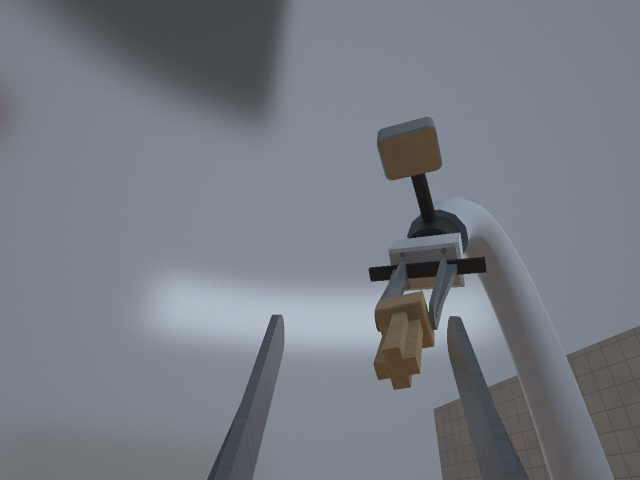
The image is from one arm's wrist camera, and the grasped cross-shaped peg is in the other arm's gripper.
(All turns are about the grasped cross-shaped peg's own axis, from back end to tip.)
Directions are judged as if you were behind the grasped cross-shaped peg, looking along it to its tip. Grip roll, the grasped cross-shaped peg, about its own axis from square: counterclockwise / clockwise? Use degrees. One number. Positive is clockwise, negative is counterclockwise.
7
